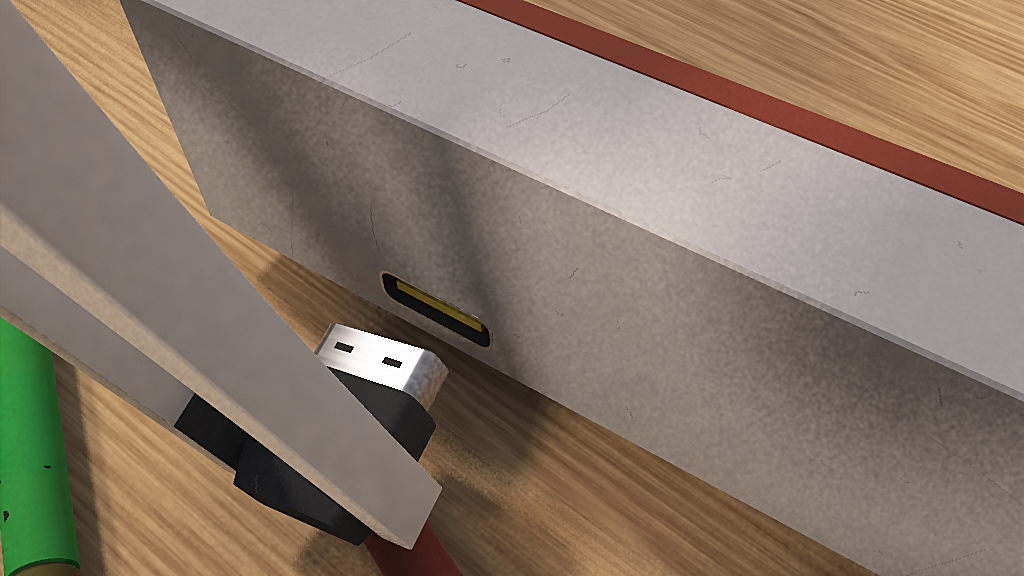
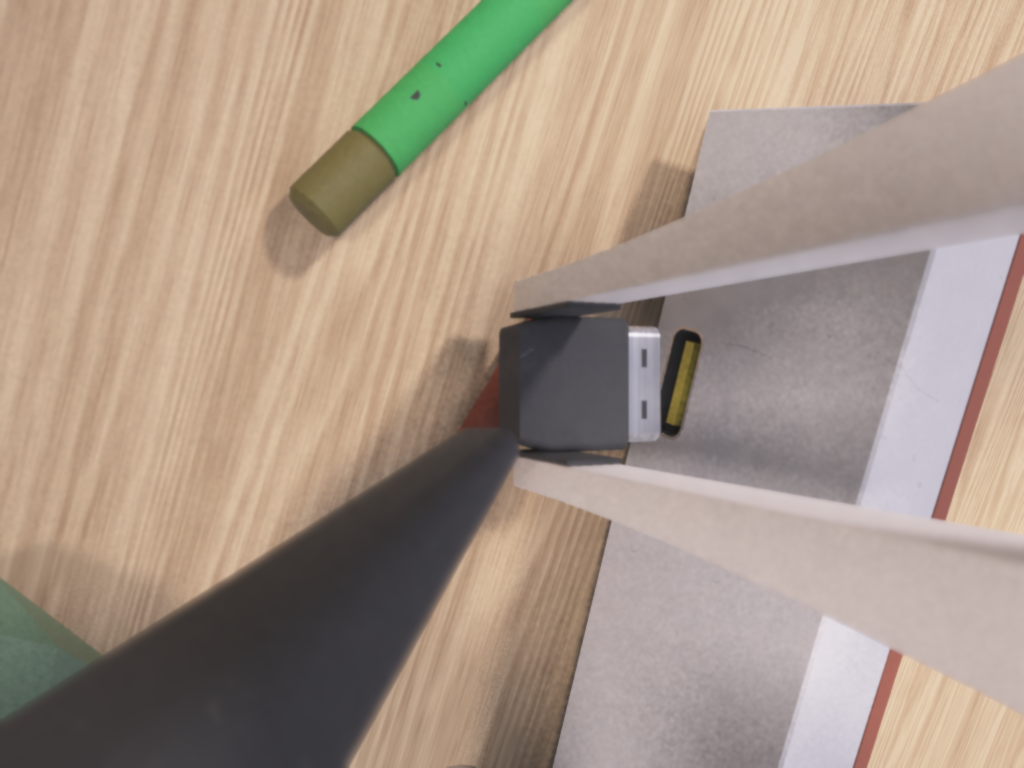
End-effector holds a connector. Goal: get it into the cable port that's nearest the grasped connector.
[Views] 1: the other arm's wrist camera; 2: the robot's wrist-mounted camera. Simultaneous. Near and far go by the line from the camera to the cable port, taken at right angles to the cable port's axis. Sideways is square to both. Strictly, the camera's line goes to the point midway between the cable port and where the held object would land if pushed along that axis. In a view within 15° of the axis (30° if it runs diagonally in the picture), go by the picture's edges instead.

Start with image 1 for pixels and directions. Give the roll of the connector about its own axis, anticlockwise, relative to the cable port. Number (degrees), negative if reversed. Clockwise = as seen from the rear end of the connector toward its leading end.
14
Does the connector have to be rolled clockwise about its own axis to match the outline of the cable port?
Yes
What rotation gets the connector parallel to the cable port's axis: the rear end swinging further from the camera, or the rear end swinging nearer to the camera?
Nearer
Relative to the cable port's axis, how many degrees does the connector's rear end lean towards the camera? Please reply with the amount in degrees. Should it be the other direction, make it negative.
-5
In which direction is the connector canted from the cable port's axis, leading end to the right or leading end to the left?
Left
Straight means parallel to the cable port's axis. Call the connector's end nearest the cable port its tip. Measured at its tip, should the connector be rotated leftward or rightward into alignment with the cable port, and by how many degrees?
Rightward, 10°
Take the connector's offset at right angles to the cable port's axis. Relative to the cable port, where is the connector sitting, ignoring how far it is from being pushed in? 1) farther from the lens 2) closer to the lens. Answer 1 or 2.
2
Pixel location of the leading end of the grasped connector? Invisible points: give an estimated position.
(389, 346)
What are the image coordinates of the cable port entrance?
(435, 309)
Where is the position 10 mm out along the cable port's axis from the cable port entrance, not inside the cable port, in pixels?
(396, 357)
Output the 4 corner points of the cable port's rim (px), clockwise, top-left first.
(380, 268), (489, 325), (490, 351), (386, 295)
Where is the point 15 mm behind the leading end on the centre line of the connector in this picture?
(337, 438)
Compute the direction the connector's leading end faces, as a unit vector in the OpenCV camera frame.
[0.42, -0.82, 0.39]
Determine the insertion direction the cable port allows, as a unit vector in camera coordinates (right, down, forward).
[0.53, -0.69, 0.48]
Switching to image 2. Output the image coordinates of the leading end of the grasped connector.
(649, 383)
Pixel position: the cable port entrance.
(677, 383)
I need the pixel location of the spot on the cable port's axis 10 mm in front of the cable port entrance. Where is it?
(637, 378)
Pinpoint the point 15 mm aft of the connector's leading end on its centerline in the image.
(572, 383)
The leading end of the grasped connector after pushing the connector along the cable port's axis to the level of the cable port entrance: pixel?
(693, 388)
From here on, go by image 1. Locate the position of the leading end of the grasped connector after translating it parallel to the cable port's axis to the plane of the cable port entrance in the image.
(432, 293)
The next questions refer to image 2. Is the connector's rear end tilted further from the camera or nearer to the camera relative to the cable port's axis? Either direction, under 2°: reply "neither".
Further
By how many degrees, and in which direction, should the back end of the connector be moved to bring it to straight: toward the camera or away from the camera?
10°, toward the camera
